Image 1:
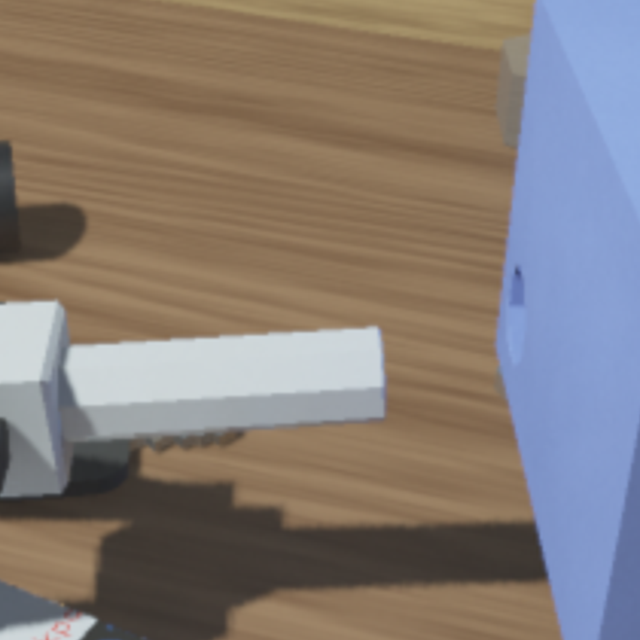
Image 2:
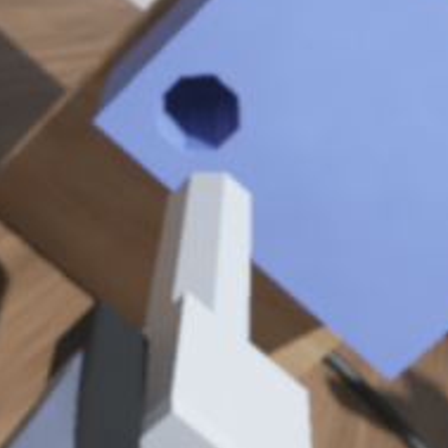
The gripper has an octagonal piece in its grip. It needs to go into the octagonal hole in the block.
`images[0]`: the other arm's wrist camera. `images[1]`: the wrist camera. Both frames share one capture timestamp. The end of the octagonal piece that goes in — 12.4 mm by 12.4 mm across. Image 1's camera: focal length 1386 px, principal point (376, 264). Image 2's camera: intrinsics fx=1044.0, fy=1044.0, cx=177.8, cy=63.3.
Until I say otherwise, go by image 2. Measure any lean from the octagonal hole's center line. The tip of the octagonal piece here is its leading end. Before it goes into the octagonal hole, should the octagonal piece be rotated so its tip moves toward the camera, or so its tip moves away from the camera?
It should be rotated so its tip moves away from the camera.
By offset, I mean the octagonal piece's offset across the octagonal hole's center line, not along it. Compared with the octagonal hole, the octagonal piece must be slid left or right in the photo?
Left
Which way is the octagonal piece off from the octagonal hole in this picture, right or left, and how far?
Right, 2 mm
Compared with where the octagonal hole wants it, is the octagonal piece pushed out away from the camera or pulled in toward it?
Pushed out
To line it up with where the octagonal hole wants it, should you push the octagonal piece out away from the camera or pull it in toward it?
Pull in
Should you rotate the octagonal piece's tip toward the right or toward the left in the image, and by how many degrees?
Toward the left, 2°
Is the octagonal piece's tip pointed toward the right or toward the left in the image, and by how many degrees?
Toward the right, 2°
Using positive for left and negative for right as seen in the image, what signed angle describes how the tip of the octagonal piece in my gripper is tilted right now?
-2°
